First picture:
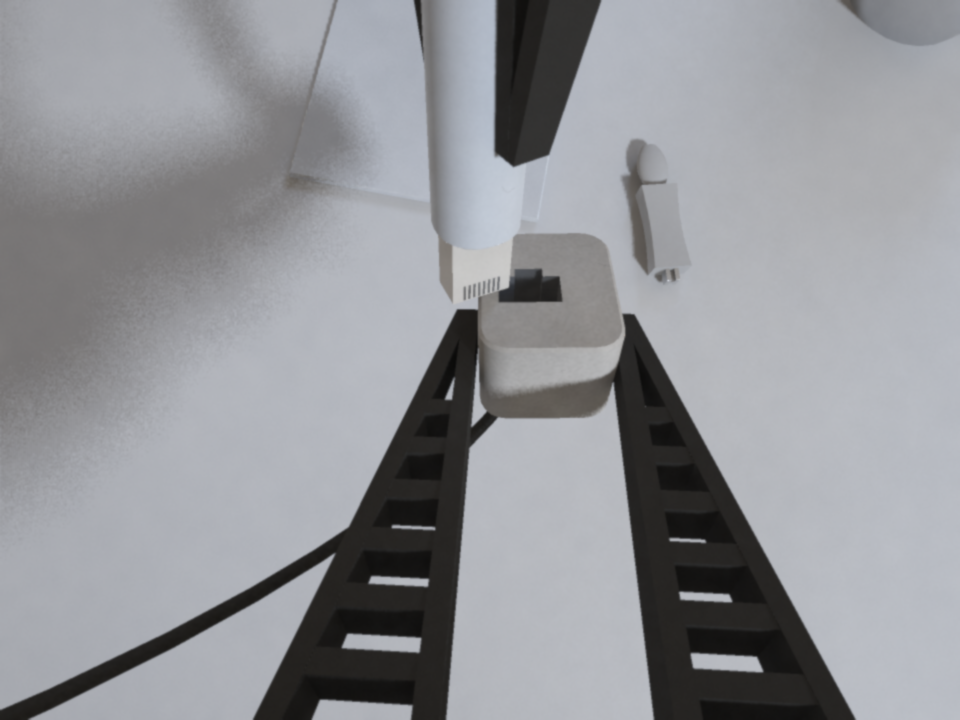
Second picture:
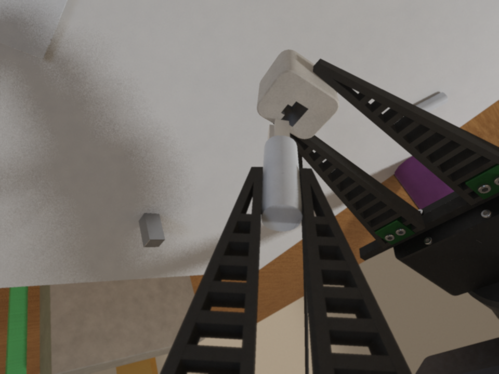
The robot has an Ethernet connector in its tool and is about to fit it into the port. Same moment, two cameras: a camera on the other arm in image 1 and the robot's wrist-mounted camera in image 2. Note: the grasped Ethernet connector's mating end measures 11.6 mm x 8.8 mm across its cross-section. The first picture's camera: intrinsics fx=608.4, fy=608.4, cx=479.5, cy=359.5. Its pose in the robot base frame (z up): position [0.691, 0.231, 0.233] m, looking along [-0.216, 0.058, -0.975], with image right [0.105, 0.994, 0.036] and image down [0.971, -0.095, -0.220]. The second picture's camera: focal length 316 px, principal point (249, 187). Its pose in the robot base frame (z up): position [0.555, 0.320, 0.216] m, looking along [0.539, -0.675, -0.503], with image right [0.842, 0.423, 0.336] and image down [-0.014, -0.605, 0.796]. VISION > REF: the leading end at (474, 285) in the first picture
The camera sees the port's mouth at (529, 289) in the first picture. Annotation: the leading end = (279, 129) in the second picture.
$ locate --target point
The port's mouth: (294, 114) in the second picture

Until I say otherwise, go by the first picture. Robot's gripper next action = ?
Swing the Ethernet connector's back end 2 degrees to the left, pivoting on its leading end. Turn it 25 degrees clockwise, as seen from its back end. Move the Ethernet connector 10.7 mm to the right. Then slide it straight in.
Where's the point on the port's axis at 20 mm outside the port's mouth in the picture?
(535, 202)
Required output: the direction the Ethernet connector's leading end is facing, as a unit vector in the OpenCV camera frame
[-0.03, 0.63, 0.77]
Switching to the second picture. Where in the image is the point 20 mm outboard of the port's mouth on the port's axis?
(295, 140)
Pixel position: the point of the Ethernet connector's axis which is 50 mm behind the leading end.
(281, 205)
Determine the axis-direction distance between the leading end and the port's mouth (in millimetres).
0.4 mm
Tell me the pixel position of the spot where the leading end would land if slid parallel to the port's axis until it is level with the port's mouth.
(279, 129)
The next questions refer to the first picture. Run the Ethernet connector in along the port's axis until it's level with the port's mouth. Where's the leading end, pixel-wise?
(474, 287)
